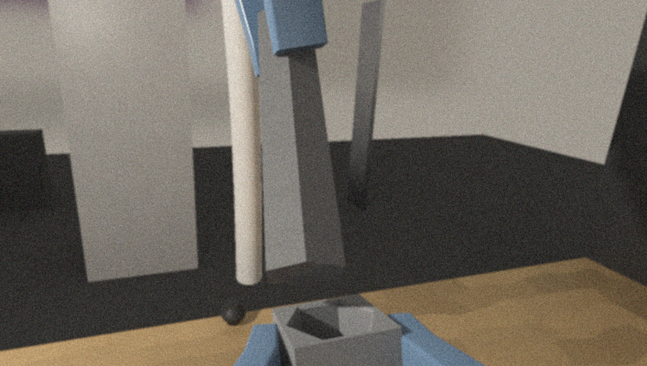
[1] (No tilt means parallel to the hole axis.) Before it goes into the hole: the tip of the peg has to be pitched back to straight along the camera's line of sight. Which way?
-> Away from the lens
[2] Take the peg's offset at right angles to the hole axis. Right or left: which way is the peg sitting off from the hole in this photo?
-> left
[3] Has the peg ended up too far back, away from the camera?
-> No
